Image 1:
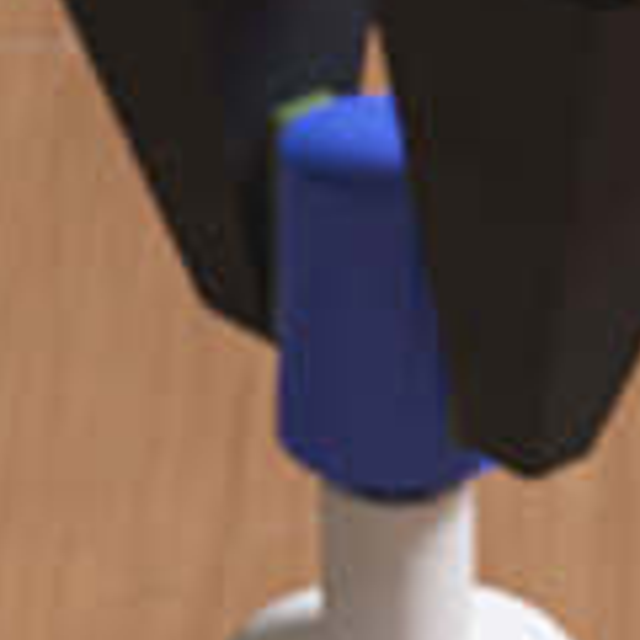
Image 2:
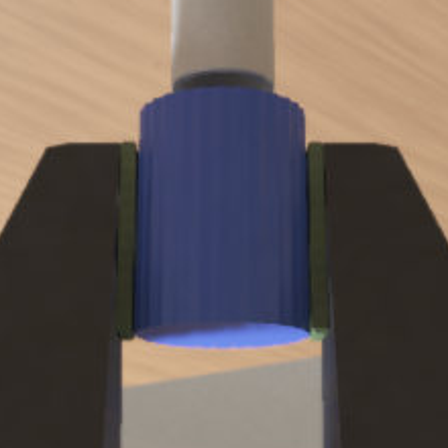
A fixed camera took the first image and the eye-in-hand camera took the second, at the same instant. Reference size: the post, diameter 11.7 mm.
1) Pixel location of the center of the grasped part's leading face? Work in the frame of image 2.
(222, 115)
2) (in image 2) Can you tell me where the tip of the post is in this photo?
(222, 90)
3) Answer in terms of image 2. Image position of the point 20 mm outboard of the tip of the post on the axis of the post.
(222, 264)
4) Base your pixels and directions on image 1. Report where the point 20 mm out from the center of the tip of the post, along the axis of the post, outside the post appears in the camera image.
(393, 237)
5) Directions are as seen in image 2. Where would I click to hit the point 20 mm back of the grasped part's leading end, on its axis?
(221, 294)
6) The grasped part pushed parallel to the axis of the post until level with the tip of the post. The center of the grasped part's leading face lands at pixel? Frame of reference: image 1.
(395, 468)
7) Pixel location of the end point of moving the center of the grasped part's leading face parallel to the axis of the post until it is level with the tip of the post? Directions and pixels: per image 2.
(222, 90)
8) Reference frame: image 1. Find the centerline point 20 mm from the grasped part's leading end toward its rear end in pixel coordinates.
(400, 199)
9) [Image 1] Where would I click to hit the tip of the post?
(394, 468)
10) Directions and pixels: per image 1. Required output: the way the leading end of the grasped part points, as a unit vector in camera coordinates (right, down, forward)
[-0.03, 0.91, 0.42]
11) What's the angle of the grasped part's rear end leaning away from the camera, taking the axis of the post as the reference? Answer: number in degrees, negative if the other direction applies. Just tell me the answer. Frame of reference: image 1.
1
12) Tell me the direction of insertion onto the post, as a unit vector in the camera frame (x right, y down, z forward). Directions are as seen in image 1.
[-0.01, 0.90, 0.44]
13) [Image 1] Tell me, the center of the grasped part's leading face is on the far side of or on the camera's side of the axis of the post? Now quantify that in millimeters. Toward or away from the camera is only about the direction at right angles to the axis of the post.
0.0 mm
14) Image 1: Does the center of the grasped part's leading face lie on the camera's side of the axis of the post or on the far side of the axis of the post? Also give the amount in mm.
0.0 mm
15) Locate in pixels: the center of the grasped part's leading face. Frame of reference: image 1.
(395, 433)
